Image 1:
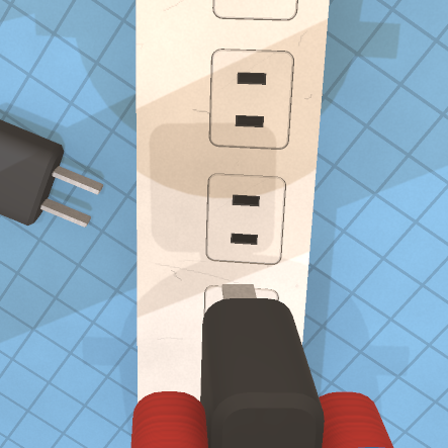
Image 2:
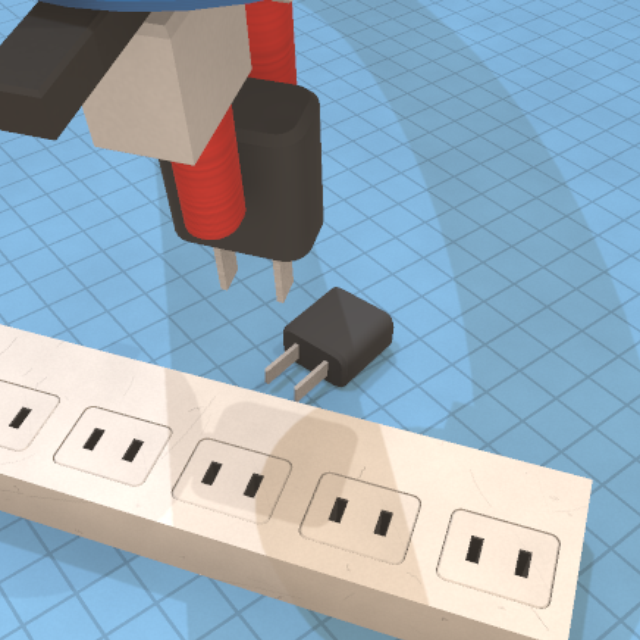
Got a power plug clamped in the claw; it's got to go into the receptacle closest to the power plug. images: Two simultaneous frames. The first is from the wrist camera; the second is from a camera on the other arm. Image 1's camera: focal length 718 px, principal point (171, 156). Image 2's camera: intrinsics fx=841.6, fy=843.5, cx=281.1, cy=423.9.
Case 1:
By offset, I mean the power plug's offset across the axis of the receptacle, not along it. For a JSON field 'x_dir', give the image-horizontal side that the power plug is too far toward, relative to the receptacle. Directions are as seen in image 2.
right

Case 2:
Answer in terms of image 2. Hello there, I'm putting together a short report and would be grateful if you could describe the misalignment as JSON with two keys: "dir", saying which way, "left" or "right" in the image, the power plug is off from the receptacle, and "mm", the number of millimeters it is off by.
{"dir": "right", "mm": 9.1}

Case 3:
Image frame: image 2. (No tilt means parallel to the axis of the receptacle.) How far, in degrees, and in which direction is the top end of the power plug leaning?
4° to the left

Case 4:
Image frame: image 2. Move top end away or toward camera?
away

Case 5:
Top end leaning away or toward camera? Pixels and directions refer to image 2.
toward

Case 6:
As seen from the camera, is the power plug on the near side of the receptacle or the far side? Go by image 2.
near

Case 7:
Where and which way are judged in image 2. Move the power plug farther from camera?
Yes
